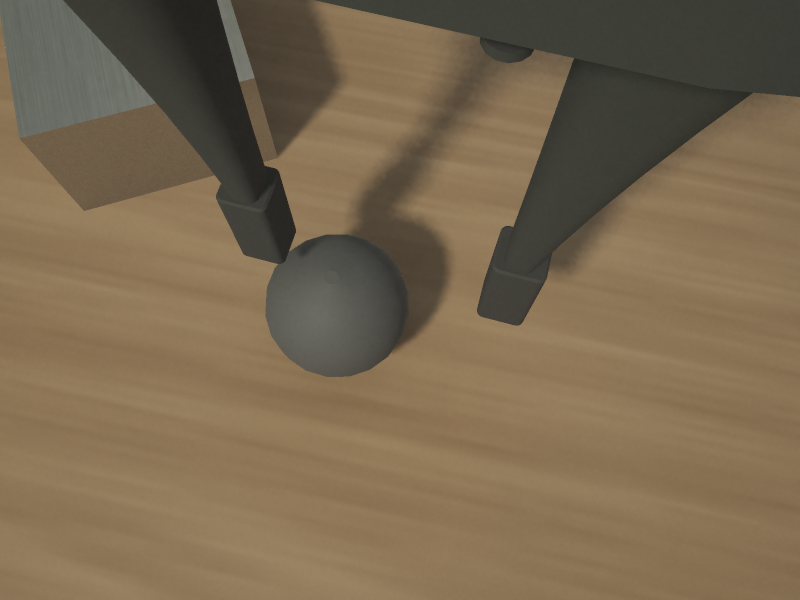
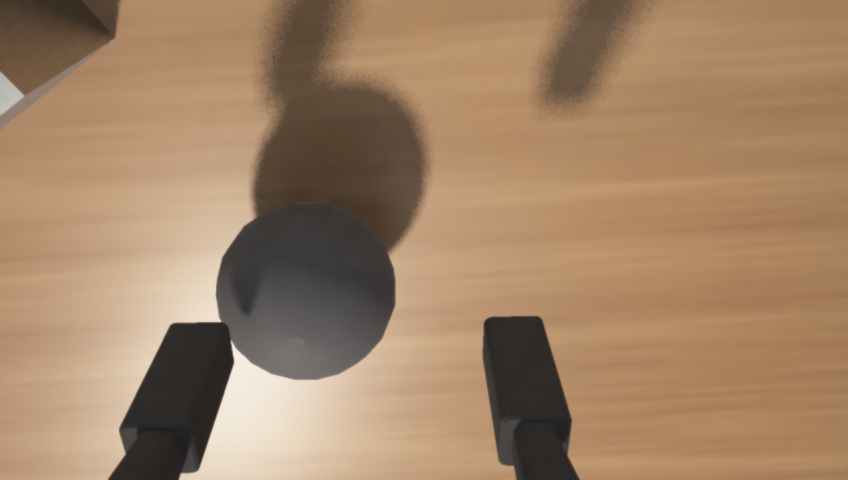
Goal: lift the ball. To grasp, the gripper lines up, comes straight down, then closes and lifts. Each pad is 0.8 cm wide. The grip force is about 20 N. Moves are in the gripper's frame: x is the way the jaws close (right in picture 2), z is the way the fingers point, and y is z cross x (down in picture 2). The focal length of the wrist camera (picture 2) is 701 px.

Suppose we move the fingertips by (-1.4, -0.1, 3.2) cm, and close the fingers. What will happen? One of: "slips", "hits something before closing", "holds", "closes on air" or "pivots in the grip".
holds
